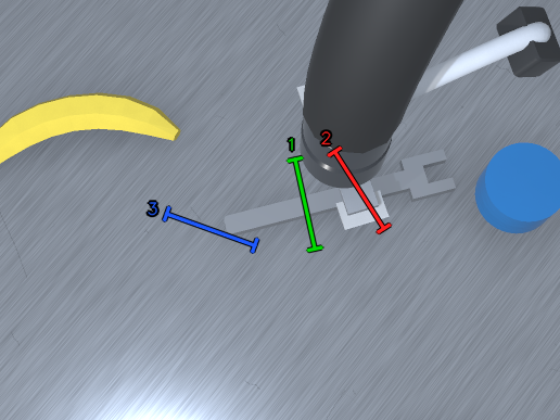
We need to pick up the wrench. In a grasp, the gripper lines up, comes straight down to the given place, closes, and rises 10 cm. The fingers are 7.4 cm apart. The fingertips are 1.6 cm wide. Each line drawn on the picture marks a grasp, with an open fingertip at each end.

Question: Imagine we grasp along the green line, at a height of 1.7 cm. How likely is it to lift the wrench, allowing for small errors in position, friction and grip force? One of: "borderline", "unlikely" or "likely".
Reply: unlikely
